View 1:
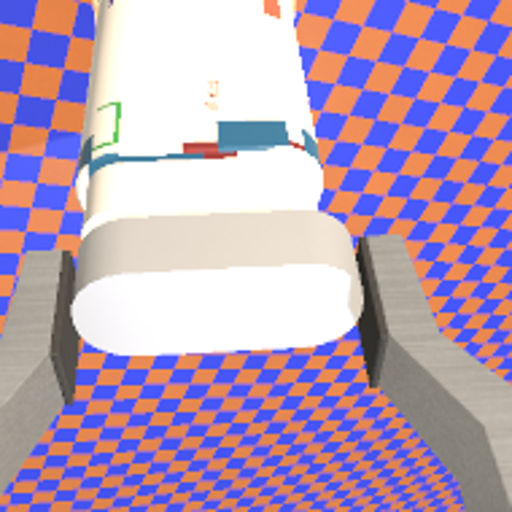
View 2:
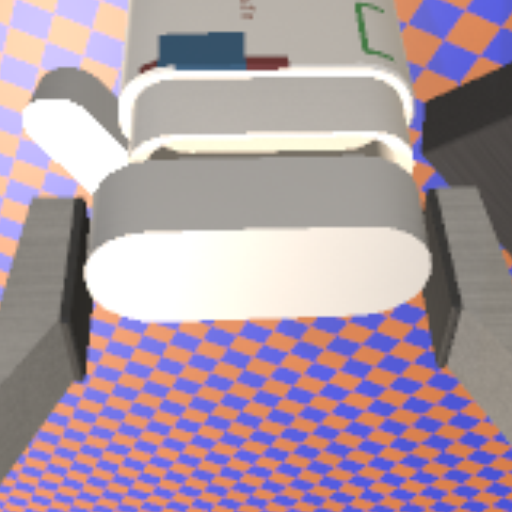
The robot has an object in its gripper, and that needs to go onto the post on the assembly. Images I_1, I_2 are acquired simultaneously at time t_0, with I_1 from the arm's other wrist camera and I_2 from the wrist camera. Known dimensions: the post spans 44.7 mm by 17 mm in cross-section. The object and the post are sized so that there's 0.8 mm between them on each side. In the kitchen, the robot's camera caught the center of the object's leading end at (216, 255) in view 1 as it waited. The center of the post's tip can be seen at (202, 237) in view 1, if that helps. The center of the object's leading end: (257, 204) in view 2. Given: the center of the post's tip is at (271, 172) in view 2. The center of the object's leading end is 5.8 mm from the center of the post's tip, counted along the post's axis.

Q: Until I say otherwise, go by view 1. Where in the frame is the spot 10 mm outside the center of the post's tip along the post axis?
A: (203, 277)

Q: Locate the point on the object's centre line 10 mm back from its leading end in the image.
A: (218, 297)

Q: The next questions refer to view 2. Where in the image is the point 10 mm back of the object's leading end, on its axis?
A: (259, 256)

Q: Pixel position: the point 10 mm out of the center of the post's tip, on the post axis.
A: (274, 220)

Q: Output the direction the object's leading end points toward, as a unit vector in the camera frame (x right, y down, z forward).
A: [-0.07, -0.75, 0.65]

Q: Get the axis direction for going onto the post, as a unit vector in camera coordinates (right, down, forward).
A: [-0.07, -0.74, 0.67]

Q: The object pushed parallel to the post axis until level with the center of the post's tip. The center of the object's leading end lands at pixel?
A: (256, 177)

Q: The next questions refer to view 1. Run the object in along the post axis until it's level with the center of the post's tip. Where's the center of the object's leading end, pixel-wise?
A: (215, 233)

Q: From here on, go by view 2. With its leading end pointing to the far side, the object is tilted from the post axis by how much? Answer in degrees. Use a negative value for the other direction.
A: -1

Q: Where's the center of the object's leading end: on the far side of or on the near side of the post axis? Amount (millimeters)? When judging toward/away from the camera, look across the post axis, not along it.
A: far side, 0.9 mm

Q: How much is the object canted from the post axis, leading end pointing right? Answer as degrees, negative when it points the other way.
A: 0
